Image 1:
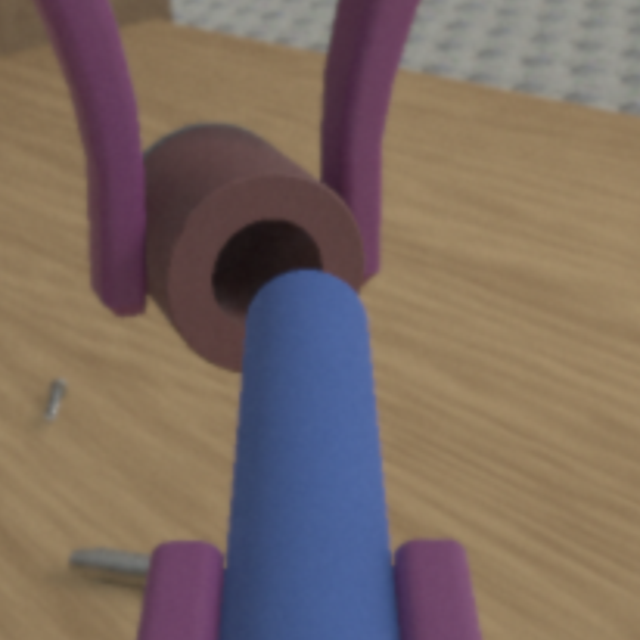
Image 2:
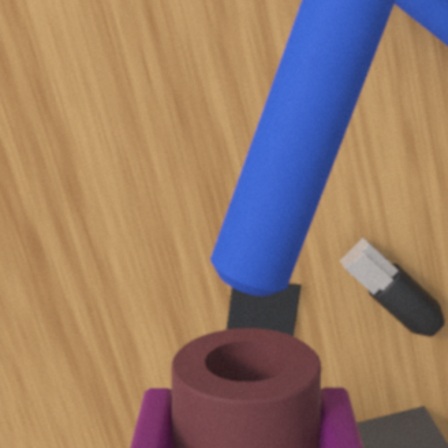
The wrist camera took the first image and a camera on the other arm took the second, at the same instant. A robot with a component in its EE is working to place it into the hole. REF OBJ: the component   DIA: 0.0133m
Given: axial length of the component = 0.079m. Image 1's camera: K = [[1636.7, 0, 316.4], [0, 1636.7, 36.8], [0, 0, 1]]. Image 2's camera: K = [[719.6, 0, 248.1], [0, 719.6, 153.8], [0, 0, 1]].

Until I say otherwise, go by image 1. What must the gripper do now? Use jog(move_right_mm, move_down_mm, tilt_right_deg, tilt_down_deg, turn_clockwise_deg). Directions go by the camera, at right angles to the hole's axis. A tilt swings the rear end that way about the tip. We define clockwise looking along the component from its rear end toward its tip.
jog(-0.1, -1.0, 19, -2, 0)
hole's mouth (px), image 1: (267, 274)
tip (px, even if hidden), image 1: (306, 321)
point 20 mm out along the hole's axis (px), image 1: (326, 333)
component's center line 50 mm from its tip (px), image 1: (308, 563)
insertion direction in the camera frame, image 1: [-0.34, -0.18, 0.92]
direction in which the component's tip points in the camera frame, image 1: [-0.01, -0.22, 0.98]
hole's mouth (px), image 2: (246, 360)
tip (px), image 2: (245, 282)
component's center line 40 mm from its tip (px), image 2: (331, 47)
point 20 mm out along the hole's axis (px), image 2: (245, 245)
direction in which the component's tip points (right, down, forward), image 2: [-0.33, 0.93, 0.17]
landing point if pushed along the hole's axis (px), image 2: (245, 357)
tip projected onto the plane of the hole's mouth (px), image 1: (268, 282)
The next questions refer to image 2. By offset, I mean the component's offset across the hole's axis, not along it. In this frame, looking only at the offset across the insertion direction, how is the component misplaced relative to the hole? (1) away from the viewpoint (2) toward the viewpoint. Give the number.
1
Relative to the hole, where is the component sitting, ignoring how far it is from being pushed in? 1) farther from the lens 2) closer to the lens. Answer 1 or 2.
1
